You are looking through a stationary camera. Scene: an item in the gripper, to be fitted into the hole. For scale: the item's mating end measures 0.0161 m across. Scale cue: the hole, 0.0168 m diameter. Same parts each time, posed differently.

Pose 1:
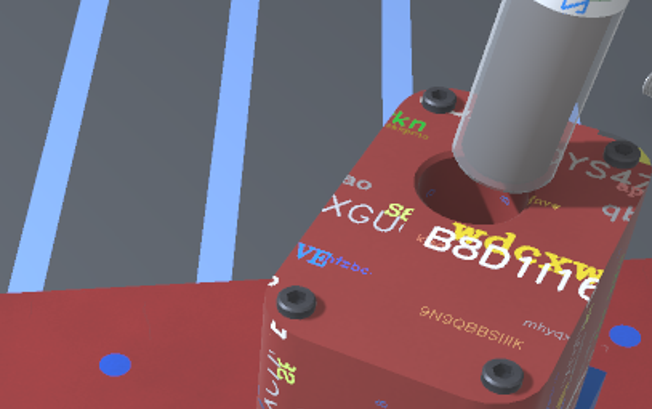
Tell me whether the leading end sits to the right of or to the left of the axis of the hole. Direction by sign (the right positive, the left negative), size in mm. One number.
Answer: 3.3

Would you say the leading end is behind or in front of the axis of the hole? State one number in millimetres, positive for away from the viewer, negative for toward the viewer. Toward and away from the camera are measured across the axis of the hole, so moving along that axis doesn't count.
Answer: 3.7

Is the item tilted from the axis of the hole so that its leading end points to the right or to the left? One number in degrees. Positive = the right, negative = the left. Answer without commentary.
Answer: -7
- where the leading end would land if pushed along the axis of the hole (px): (499, 174)

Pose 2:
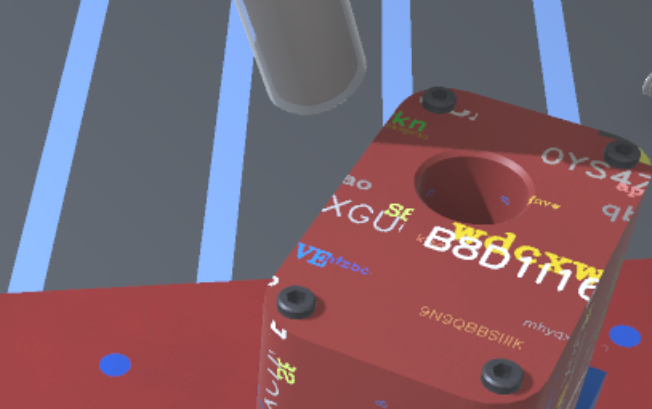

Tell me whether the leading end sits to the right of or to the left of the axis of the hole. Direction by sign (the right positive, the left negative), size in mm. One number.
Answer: -26.3

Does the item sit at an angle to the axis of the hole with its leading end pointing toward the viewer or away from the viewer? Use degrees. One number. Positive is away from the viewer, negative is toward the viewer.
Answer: 12

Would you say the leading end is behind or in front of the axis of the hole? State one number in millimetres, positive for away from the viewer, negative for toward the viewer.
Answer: 14.5

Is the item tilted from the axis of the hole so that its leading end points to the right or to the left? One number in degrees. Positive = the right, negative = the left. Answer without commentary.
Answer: 17
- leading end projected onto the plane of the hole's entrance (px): (314, 111)

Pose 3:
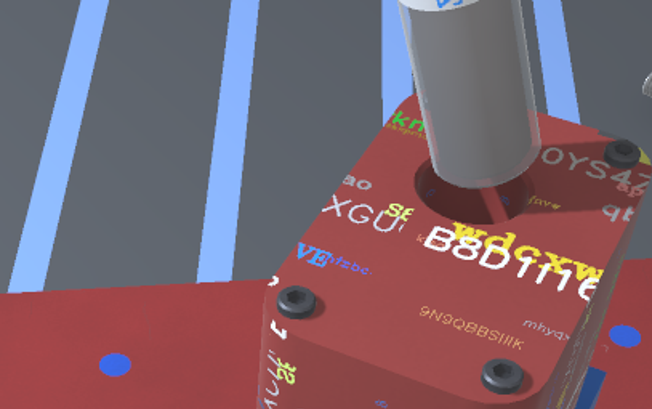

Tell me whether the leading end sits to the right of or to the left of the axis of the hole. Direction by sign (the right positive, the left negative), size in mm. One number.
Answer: 1.0

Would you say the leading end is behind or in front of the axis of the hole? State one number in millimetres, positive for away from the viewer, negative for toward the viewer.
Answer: 1.5

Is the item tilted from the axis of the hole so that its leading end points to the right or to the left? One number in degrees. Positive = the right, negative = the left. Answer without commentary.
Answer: 18
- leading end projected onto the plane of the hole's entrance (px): (481, 181)

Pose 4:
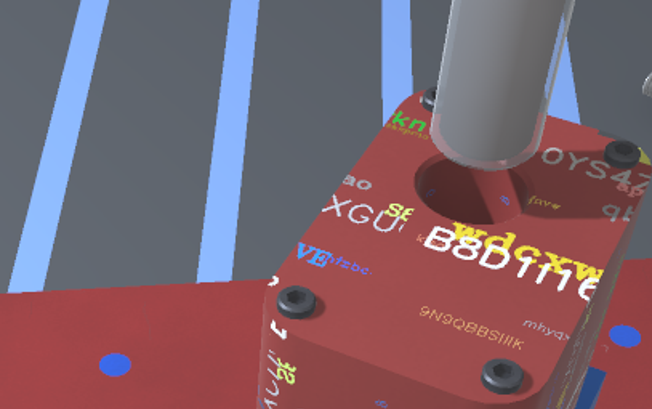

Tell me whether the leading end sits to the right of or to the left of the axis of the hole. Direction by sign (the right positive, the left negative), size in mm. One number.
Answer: 0.0

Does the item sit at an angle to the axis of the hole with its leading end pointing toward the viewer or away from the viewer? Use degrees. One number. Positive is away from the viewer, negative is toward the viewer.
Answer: 0

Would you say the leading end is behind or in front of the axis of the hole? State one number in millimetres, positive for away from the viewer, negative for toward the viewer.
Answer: 0.0

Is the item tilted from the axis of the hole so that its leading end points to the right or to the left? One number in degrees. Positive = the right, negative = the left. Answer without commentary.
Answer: 0
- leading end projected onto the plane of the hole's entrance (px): (474, 185)

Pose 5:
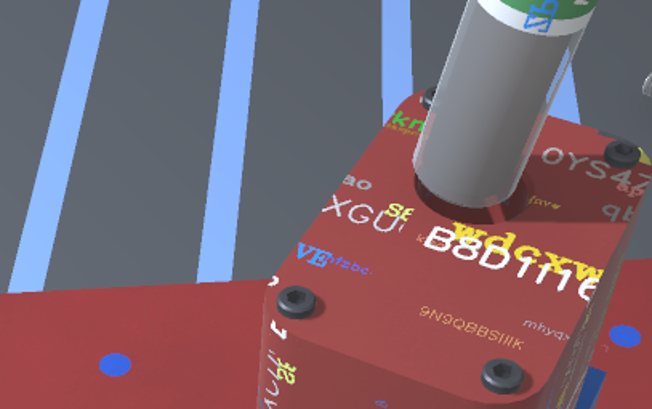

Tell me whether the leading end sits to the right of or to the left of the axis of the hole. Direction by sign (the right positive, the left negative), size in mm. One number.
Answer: -2.0

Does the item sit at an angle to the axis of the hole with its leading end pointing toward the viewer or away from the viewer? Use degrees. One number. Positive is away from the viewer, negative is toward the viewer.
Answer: 0

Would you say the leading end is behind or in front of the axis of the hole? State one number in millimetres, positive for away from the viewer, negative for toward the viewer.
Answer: -1.0

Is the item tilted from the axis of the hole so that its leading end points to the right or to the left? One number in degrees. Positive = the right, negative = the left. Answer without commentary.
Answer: -8
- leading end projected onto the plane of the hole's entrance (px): (460, 187)

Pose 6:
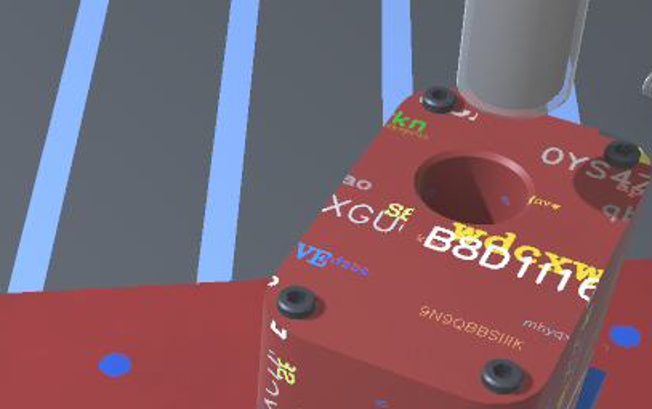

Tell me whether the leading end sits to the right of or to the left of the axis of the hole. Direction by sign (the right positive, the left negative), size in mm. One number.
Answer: 2.6

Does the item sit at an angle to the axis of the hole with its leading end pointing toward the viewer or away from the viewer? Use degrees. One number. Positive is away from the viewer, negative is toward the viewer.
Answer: 0

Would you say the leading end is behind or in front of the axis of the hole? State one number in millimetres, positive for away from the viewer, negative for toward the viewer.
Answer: -0.2

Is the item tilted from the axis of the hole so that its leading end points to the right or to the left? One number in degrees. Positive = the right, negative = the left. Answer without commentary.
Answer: 3
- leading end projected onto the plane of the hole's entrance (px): (490, 189)

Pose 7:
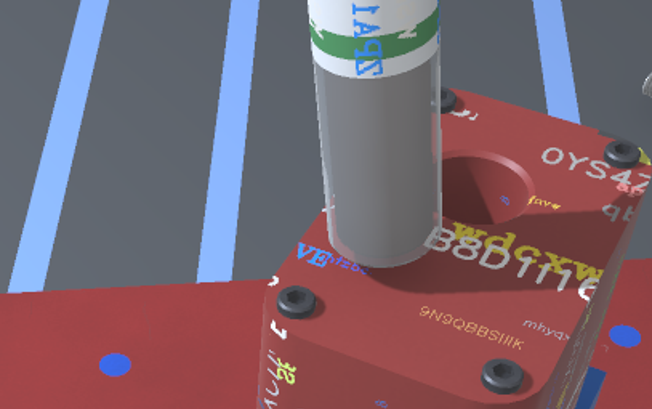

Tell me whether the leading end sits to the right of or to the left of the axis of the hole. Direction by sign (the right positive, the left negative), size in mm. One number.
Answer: -11.5

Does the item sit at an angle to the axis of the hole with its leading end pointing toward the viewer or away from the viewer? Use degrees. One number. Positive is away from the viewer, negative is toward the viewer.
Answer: -1

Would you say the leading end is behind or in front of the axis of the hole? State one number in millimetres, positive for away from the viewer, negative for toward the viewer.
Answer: -19.4

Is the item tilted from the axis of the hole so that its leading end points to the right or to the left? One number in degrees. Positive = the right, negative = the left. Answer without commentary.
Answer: 9
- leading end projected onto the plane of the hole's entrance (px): (381, 256)
